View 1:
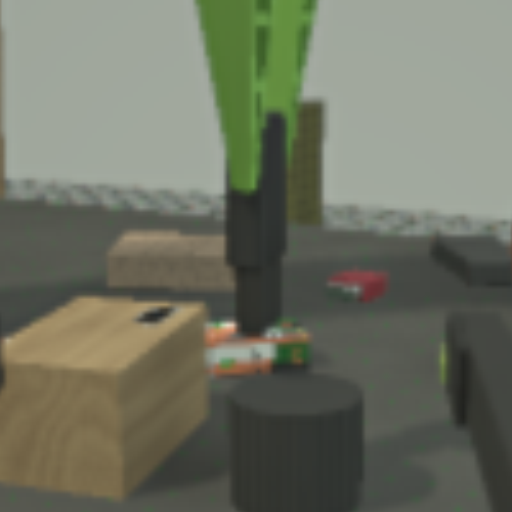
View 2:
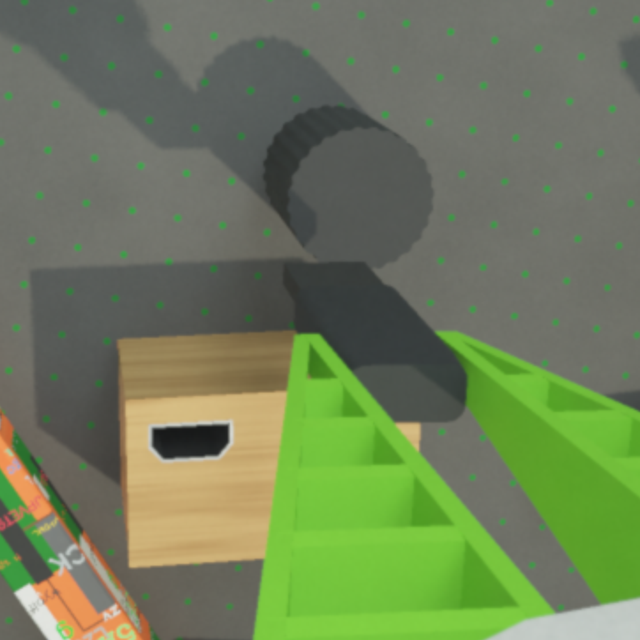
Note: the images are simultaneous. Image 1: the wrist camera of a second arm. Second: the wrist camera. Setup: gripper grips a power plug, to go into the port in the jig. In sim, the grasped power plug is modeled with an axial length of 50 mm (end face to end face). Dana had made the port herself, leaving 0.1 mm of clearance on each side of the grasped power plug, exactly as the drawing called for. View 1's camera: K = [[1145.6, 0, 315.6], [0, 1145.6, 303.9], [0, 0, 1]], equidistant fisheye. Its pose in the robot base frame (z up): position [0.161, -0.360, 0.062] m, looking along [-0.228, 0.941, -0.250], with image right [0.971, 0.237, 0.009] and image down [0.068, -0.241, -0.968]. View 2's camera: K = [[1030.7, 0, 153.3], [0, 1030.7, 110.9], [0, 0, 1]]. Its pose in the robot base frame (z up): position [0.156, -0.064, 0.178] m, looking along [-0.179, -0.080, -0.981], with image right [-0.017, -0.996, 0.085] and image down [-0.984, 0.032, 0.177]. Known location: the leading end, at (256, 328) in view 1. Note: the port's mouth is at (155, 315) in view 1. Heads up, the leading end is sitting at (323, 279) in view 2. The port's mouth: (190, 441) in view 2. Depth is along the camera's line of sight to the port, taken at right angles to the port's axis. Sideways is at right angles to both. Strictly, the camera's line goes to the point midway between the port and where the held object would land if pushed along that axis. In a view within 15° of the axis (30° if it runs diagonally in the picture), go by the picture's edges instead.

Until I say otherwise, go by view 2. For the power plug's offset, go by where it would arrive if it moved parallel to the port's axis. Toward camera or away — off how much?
23.6 mm toward the camera.
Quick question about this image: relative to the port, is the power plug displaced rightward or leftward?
It's displaced rightward.
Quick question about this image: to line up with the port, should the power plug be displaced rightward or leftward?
It should be displaced leftward.
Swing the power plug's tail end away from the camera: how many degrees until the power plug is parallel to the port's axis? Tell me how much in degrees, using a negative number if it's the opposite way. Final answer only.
0
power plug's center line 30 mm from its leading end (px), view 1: (256, 201)
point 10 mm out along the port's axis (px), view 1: (154, 278)
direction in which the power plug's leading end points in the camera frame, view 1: [-0.01, 0.97, 0.25]
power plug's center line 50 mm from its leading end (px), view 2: (406, 392)
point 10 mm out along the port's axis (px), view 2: (197, 466)
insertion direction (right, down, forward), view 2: [-0.08, -0.18, 0.98]
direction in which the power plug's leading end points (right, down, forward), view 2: [-0.08, -0.18, 0.98]
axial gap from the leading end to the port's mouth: 6.1 mm
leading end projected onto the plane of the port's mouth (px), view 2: (315, 268)
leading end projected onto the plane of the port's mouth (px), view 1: (257, 353)
